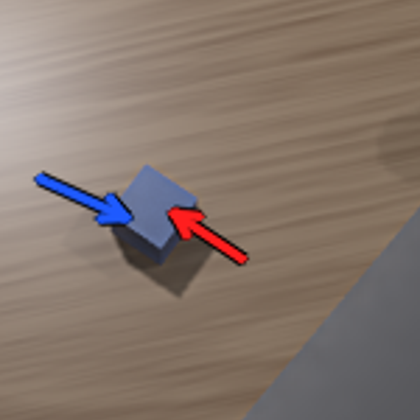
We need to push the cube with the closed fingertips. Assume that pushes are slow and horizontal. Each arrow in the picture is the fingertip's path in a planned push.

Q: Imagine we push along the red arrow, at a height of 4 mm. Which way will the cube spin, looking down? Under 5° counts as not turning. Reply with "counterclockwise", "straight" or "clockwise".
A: counterclockwise
